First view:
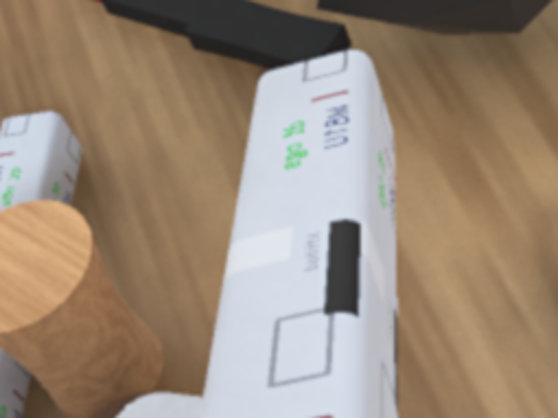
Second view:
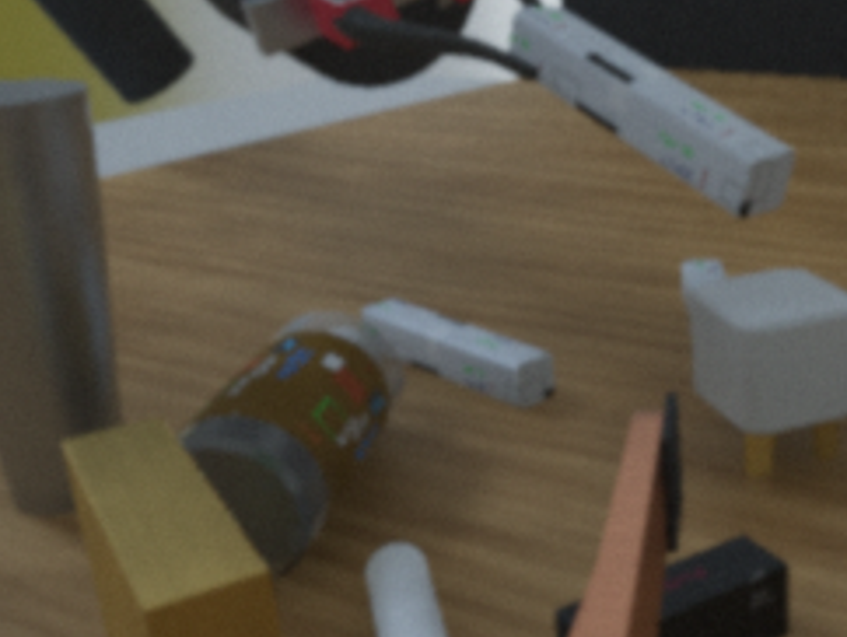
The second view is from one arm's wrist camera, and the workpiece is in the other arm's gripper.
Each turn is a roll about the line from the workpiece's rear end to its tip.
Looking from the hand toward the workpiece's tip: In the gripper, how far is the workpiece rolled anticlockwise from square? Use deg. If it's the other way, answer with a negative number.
+16

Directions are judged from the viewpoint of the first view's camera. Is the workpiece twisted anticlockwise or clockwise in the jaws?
anticlockwise
